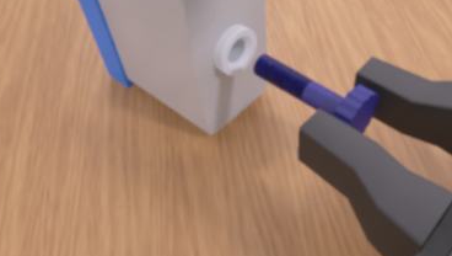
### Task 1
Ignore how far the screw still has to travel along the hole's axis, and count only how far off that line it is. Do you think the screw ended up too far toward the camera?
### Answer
Yes
